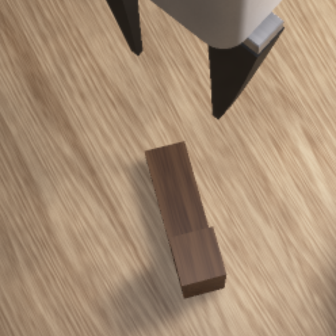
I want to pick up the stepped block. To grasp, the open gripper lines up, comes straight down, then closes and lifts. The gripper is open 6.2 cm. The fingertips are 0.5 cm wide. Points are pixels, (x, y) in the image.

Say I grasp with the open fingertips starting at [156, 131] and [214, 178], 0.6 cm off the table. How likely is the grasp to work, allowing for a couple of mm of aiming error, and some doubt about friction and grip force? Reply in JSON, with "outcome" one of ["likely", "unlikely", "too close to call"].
{"outcome": "unlikely"}
